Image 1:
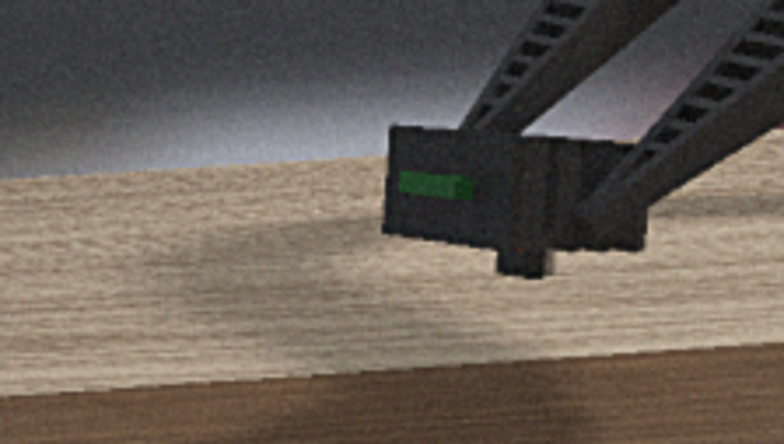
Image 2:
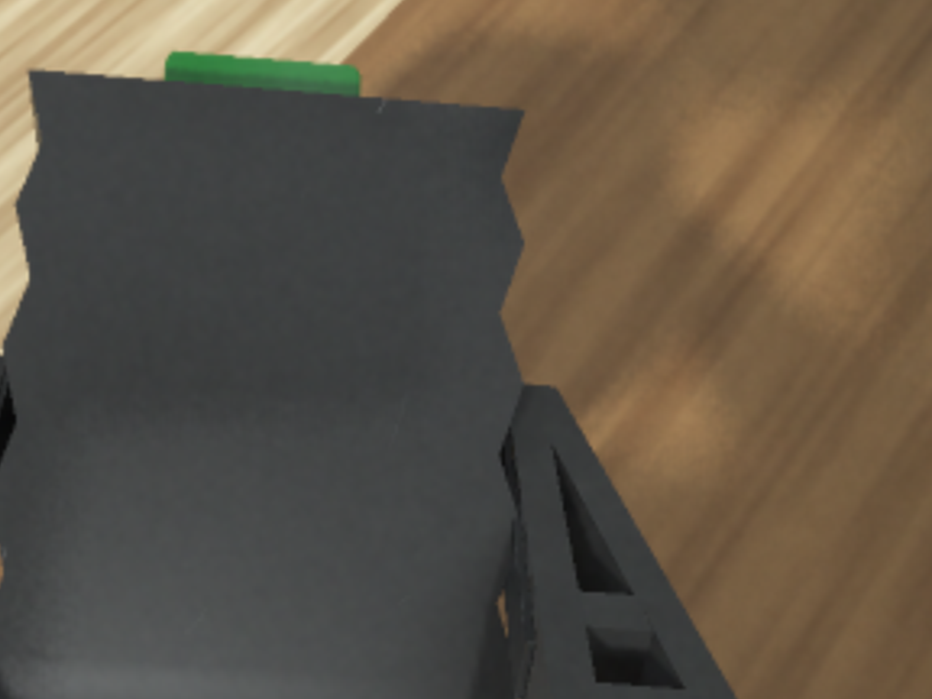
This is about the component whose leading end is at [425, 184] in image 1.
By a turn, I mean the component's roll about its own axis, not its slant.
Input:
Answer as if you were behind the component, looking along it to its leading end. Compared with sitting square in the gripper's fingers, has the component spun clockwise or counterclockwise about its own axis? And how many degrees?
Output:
10° clockwise
